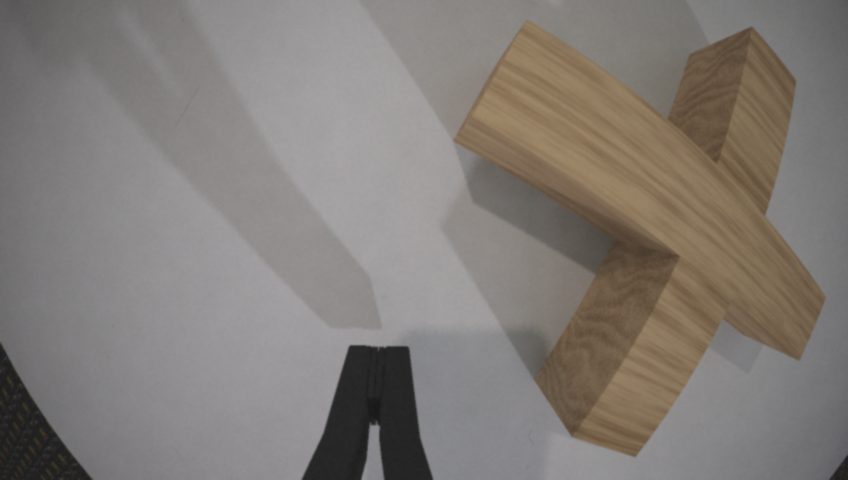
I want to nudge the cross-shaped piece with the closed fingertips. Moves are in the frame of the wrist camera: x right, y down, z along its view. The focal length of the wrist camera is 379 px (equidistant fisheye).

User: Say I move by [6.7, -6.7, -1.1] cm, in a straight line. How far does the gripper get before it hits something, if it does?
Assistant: About 5.1 cm

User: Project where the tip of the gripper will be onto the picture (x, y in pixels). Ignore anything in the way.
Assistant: [649, 89]
